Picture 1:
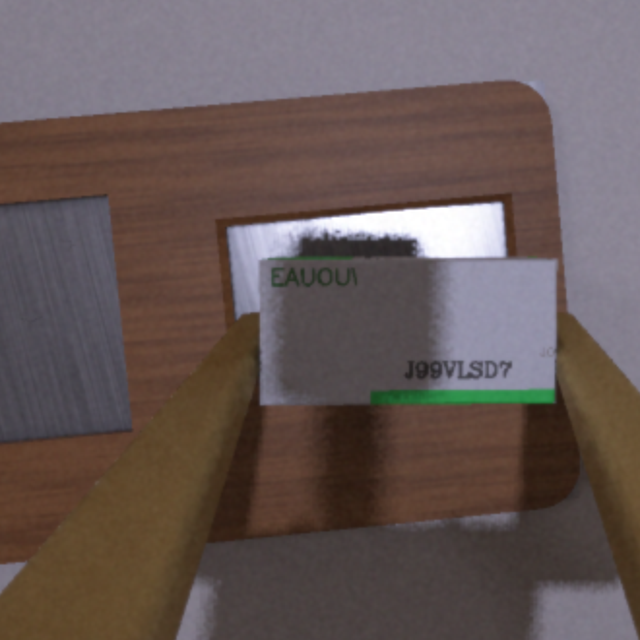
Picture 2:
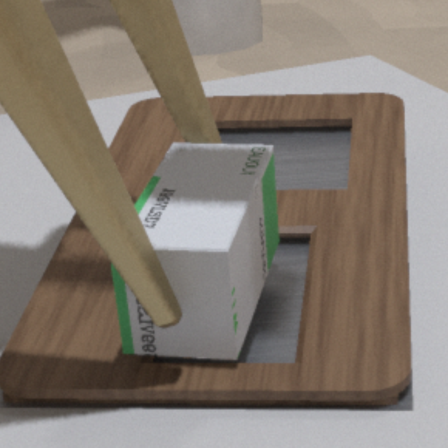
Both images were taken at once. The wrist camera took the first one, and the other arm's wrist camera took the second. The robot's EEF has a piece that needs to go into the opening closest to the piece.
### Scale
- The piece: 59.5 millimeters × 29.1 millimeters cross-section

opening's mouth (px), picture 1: [372, 290]
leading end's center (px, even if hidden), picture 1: [404, 318]
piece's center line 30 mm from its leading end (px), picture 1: [409, 331]
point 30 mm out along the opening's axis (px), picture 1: [371, 299]
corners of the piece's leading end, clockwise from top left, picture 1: [280, 259], [526, 258], [526, 375], [280, 377]
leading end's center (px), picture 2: [207, 294]
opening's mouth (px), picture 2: [237, 287]
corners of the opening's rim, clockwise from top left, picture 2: [190, 229], [310, 228], [294, 358], [149, 358]
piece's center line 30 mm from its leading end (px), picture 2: [197, 195]
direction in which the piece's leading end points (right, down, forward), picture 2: [0.06, 0.90, 0.44]
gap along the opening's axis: 2.2 mm
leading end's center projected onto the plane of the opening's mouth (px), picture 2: [207, 301]
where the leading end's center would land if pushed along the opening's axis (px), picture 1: [403, 317]
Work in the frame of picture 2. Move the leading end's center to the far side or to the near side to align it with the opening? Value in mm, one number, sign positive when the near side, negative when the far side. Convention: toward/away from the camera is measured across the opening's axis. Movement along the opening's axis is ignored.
-5.6
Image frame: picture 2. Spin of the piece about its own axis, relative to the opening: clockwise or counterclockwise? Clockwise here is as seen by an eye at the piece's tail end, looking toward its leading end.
clockwise
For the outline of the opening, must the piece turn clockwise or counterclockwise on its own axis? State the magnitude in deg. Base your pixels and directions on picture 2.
counterclockwise, 5°
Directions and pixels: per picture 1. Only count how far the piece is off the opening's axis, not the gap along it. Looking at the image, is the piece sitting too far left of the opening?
No
